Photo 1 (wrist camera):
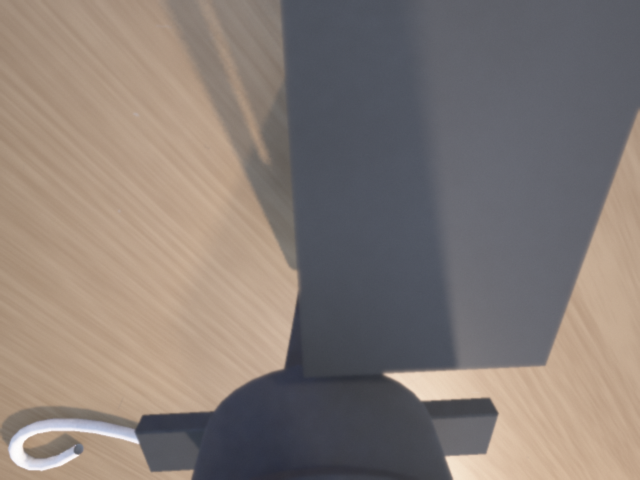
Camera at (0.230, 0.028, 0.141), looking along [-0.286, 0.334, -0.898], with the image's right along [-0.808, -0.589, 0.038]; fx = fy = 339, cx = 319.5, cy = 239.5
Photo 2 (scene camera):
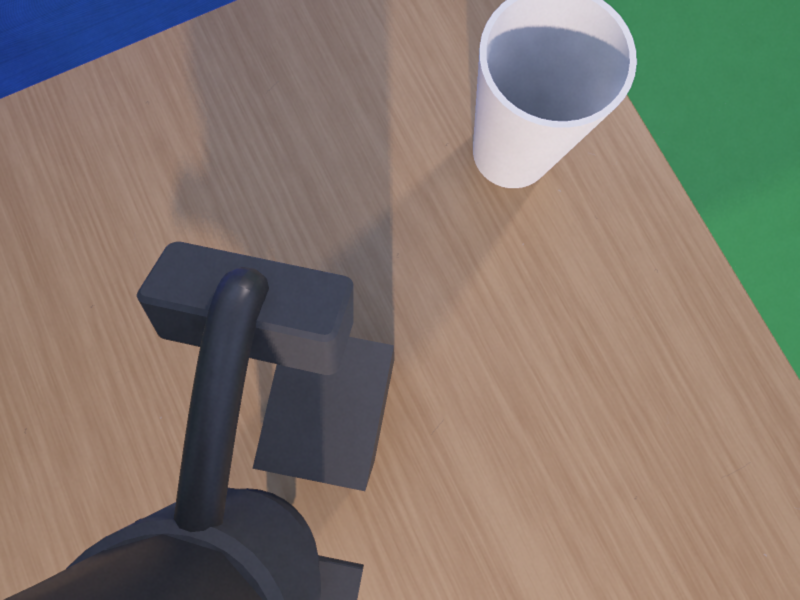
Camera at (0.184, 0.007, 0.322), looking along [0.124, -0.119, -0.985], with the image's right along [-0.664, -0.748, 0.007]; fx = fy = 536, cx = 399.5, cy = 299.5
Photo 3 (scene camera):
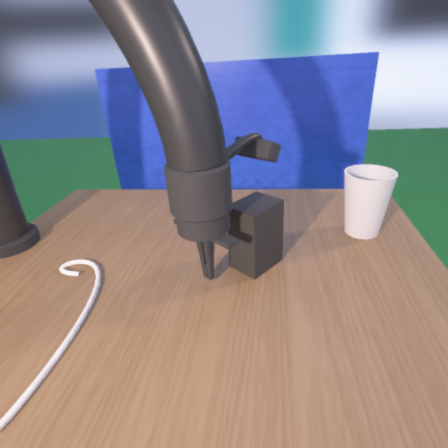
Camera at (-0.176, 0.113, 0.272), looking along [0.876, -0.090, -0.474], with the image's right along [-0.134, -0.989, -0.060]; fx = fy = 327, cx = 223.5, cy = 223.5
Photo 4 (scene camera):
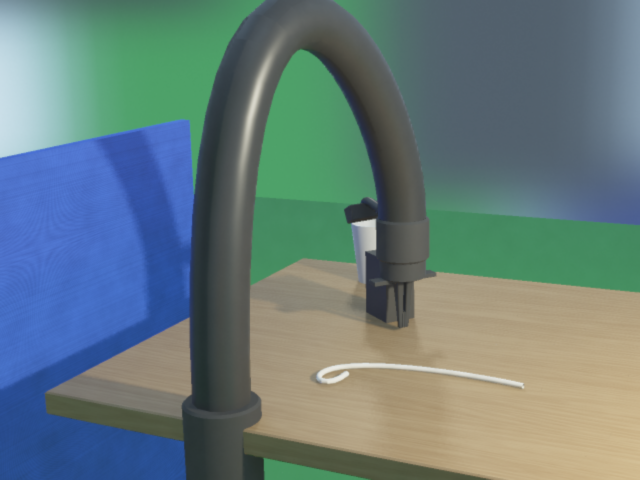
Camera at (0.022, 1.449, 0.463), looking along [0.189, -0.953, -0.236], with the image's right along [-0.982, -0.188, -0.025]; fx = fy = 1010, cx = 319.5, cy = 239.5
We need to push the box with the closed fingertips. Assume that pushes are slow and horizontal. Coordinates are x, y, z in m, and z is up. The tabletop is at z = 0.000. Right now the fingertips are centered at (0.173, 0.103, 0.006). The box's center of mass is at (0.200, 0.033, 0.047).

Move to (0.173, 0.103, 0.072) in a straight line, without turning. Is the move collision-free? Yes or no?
Yes
